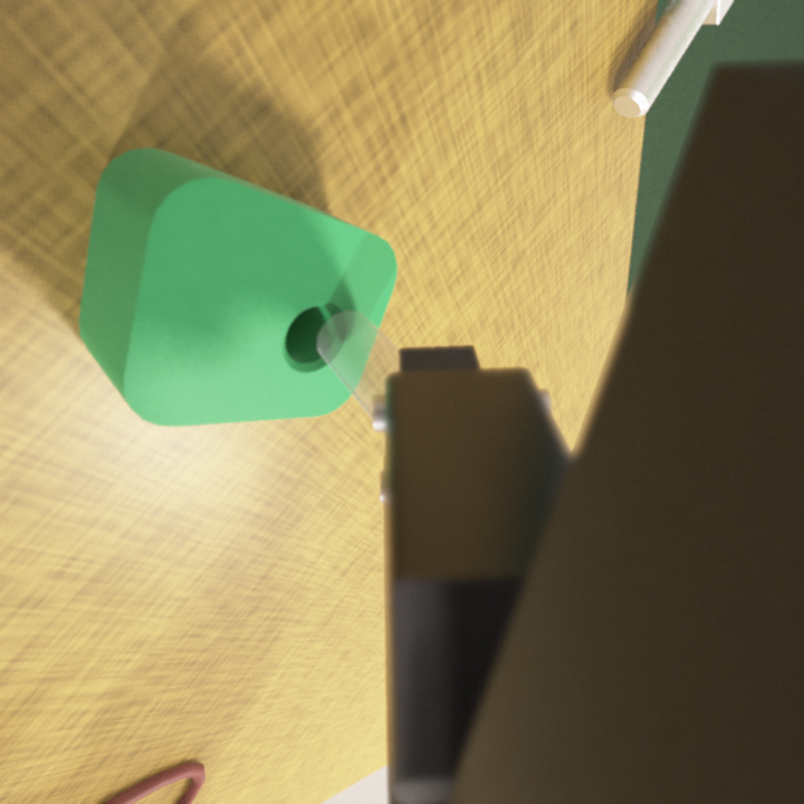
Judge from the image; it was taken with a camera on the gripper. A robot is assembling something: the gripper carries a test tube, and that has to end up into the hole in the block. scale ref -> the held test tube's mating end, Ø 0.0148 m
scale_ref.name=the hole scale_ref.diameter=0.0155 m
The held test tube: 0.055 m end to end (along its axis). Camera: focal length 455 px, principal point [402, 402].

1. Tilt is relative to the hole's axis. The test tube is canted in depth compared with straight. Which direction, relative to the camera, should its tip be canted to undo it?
Toward the camera
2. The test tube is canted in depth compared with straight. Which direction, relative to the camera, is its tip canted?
Away from the camera
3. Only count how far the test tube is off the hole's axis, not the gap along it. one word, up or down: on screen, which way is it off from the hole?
up
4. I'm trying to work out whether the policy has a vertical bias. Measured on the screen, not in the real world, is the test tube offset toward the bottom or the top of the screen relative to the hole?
Top
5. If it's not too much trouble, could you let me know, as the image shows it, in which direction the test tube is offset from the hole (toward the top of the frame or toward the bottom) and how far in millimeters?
Toward the top of the frame, 4.4 mm
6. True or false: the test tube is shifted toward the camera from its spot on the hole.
False
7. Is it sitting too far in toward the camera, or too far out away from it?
Too far out away from it
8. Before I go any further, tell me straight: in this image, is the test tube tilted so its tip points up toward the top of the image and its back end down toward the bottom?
Yes
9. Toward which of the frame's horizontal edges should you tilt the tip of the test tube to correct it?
Toward the bottom edge
